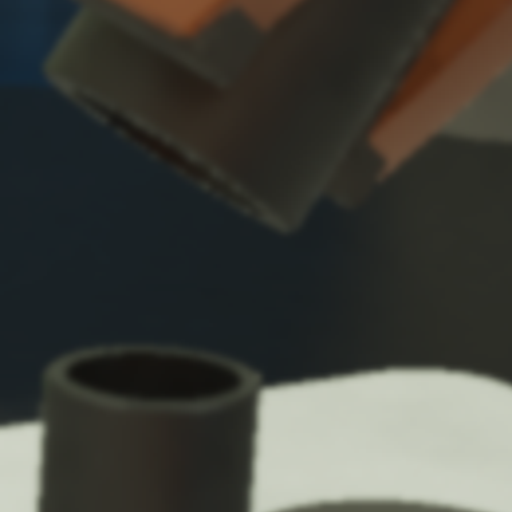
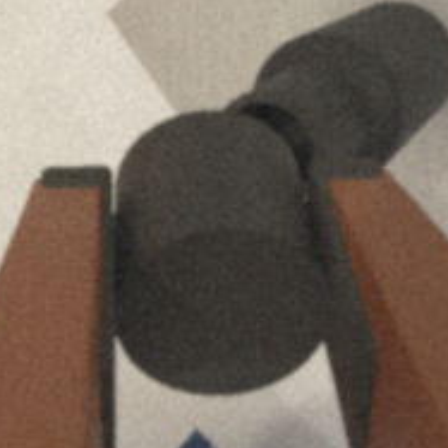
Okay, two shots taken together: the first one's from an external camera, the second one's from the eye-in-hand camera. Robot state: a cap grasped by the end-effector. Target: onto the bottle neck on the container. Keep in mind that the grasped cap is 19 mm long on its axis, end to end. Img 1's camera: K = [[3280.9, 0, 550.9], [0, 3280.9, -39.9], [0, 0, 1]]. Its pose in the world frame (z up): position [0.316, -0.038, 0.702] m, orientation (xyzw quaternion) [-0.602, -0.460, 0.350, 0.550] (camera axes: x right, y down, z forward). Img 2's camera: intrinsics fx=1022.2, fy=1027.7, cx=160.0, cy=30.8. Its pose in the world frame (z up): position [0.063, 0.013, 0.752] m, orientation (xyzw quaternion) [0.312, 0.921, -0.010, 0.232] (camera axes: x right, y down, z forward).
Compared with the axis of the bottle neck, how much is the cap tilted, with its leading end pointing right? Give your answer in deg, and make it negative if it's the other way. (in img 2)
-26
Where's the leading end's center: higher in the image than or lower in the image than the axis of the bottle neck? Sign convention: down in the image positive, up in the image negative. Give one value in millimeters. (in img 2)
0.3
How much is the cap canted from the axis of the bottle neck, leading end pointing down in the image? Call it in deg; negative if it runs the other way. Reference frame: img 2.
-19
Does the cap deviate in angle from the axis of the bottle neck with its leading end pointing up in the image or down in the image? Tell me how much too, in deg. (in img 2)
up, 19°
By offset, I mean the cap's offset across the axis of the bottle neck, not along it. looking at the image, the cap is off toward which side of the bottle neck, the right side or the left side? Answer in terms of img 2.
the left side
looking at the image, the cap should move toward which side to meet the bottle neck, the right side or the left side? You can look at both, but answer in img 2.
the right side
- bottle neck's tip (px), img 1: [154, 375]
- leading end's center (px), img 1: [167, 152]
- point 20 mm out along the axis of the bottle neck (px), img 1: [175, 75]
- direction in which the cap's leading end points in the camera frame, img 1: [-0.53, 0.83, -0.18]
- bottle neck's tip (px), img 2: [265, 151]
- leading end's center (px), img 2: [206, 186]
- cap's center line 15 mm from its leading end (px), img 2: [219, 285]
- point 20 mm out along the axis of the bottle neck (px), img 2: [196, 198]
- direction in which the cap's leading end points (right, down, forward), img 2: [-0.04, -0.46, 0.89]
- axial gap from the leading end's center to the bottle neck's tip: 15.1 mm
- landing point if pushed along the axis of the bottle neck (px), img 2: [257, 153]
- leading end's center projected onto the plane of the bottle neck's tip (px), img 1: [151, 380]
